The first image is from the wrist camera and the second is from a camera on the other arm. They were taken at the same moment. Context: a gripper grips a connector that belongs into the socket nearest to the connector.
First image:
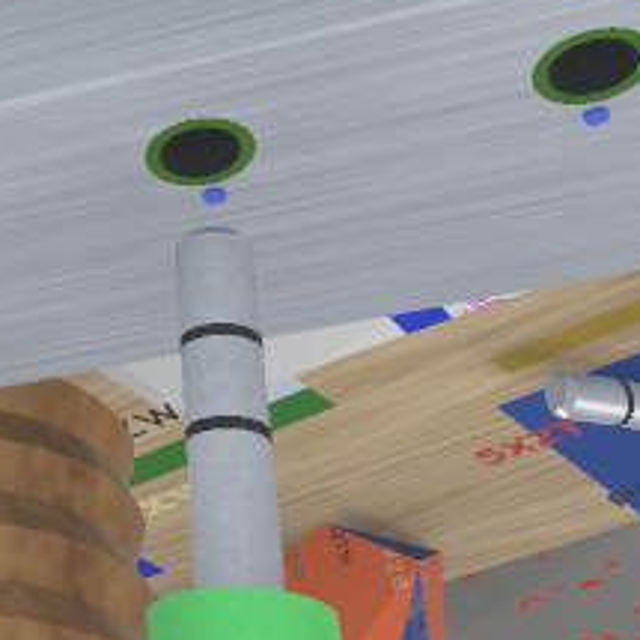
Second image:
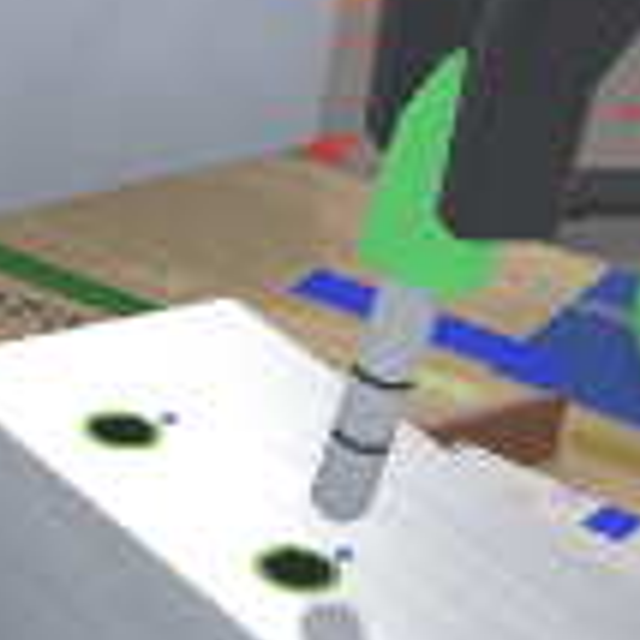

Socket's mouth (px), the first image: [200, 152]
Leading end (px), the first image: [213, 240]
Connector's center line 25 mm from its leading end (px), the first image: [236, 545]
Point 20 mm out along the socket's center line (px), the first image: [244, 363]
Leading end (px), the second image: [336, 509]
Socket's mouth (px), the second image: [297, 569]
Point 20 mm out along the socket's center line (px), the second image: [328, 397]
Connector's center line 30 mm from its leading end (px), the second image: [423, 259]
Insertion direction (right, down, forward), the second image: [-0.19, 0.92, 0.34]
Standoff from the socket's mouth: 6.6 mm
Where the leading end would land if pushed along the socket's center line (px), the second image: [325, 565]
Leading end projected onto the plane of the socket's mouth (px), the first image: [200, 176]
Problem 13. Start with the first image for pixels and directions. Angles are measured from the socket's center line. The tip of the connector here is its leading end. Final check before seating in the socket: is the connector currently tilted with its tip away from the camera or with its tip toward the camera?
It is tilted with its tip 4° toward the camera.
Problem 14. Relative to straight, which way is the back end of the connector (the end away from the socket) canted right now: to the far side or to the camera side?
Far side
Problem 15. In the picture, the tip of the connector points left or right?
right
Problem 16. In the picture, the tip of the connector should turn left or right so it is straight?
left
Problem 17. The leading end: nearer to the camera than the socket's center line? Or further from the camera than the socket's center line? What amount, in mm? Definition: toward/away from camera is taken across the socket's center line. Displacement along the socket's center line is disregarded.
Further, 3.3 mm
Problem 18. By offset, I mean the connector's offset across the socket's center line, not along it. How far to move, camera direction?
3.3 mm toward the camera.
